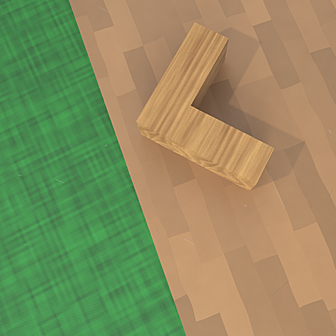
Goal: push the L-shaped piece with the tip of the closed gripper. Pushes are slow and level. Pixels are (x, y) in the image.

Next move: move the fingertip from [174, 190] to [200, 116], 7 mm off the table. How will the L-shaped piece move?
It slides along with almost no turn.
